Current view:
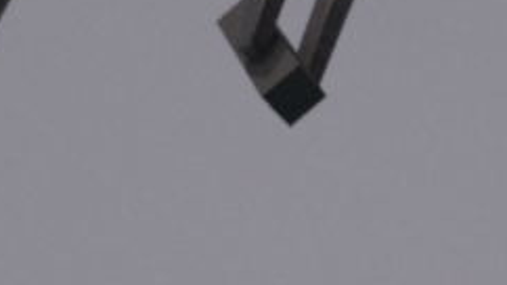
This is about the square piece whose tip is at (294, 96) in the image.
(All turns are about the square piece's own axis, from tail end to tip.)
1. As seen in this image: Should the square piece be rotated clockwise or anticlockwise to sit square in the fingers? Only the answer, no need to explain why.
Anticlockwise
